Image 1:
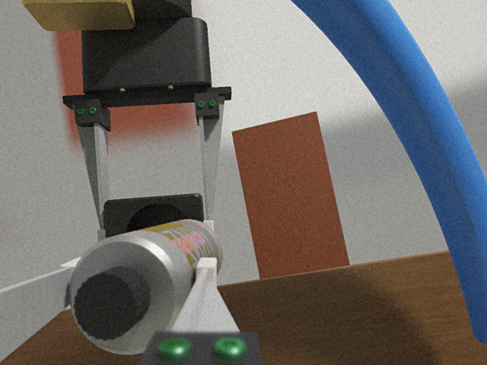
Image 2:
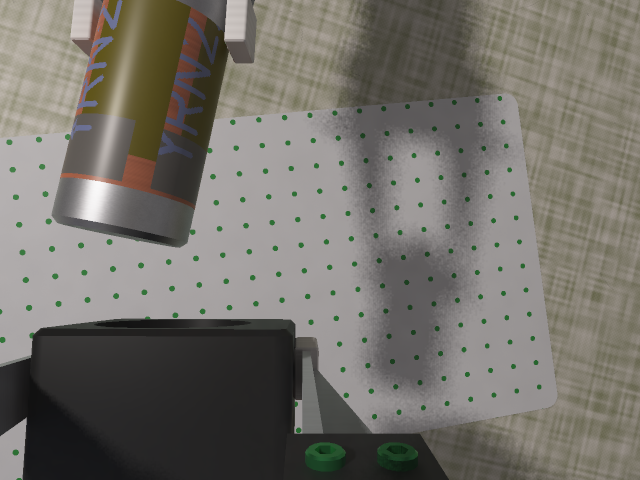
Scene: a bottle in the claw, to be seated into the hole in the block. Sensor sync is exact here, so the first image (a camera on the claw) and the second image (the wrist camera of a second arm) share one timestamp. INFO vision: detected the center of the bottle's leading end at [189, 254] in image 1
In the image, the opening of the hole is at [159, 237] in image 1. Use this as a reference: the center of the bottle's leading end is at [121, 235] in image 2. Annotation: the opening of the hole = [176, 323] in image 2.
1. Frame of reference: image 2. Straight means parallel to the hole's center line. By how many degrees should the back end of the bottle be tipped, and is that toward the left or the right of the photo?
10°, toward the left.
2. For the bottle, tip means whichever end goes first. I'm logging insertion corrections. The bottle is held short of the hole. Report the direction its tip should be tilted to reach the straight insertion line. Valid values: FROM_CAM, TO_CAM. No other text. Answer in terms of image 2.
TO_CAM
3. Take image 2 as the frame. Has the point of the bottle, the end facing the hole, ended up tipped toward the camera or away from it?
Away from it
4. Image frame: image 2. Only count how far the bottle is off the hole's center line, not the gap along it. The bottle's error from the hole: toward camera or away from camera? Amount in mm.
Away from camera, 14.7 mm.
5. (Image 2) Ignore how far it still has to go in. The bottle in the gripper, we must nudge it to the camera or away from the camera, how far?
To the camera, 14.7 mm.
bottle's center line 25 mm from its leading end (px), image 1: [176, 261]
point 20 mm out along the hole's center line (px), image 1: [154, 241]
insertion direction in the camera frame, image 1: [-0.06, 0.02, 1.00]
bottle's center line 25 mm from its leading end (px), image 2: [138, 162]
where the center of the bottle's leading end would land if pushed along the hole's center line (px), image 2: [116, 321]
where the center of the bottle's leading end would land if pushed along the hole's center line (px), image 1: [192, 246]
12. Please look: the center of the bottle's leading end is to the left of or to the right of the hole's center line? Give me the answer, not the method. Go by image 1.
right
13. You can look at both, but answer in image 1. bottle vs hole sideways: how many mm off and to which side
21.8 mm, right
